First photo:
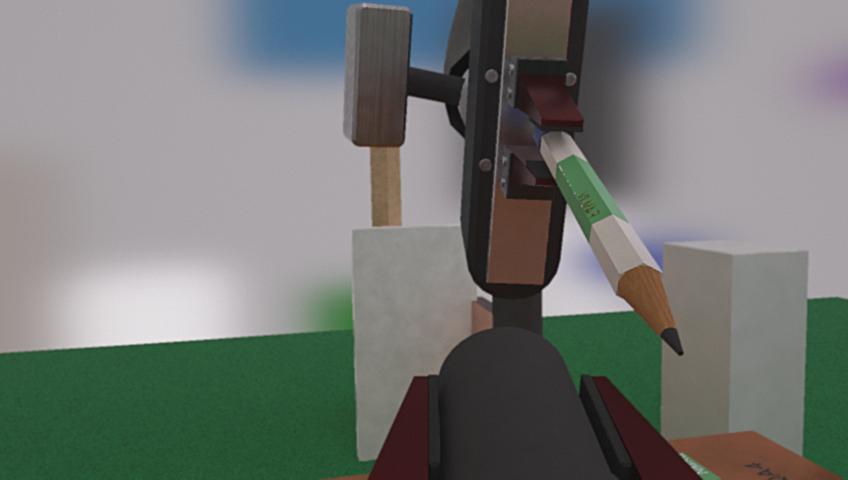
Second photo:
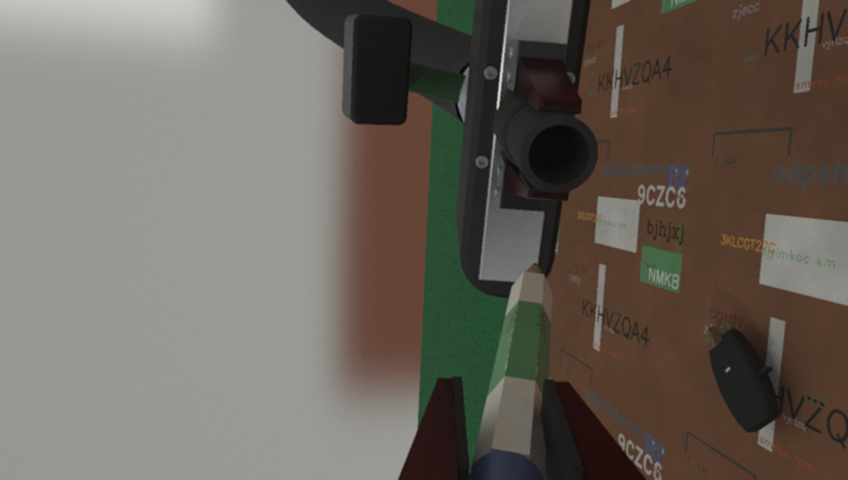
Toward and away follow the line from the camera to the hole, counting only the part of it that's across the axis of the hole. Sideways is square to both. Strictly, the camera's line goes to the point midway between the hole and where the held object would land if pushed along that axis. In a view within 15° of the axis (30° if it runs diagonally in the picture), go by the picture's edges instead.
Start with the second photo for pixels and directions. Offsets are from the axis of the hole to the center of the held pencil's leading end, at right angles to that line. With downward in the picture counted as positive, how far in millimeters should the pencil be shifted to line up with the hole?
-30.9 mm
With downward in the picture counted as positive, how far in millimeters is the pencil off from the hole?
+30.9 mm
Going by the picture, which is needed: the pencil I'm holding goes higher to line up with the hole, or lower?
higher
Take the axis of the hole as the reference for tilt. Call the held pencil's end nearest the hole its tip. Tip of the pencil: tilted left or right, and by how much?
Right by 11°
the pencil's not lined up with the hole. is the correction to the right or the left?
to the right
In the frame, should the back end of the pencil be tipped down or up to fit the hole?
down
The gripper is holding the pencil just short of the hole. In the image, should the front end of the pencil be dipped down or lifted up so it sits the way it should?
up
